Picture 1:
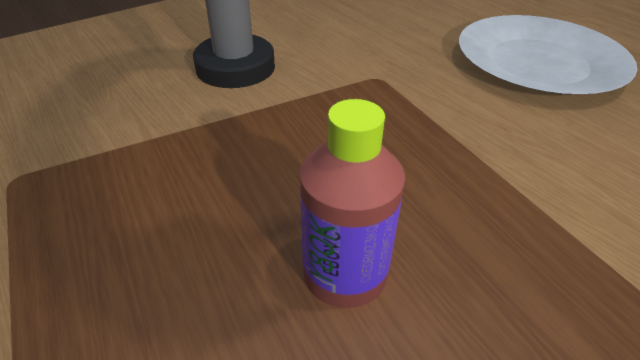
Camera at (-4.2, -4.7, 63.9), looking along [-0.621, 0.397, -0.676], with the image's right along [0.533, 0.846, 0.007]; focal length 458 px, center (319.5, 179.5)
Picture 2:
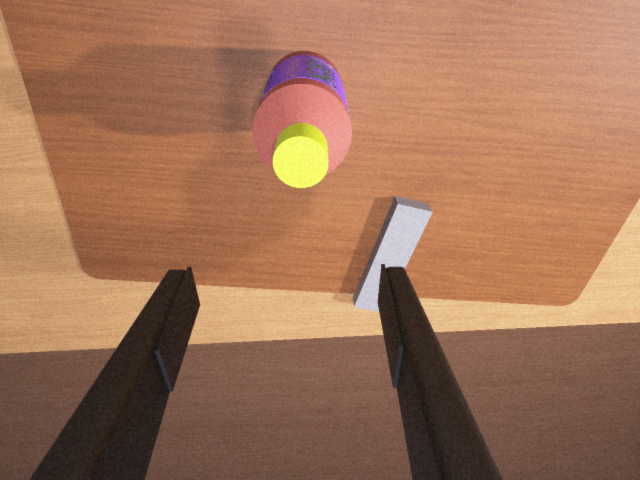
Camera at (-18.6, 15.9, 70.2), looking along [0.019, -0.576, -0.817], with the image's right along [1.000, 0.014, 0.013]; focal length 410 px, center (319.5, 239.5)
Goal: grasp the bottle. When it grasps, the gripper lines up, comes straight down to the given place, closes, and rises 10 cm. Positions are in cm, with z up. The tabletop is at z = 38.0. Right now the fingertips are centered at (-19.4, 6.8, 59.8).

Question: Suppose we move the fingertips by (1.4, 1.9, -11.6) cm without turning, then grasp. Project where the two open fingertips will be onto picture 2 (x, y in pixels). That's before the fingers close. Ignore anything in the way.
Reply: (267, 116) and (380, 114)

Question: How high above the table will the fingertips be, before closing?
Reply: 10.3 cm

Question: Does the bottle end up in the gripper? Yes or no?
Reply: No
